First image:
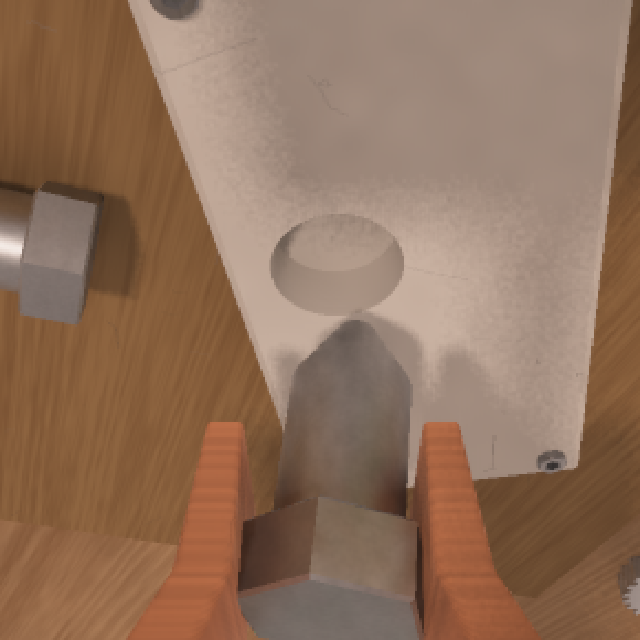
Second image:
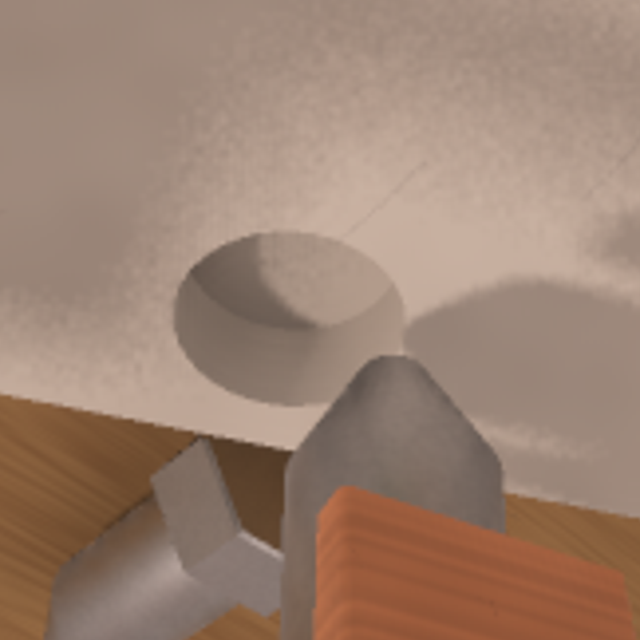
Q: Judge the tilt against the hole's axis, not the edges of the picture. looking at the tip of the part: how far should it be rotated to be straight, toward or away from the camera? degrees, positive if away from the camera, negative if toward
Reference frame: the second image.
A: +7.2°
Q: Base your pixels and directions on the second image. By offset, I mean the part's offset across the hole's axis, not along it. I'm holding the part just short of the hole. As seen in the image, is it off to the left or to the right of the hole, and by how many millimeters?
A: To the right, 8.1 mm
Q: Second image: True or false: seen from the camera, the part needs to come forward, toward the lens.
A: True
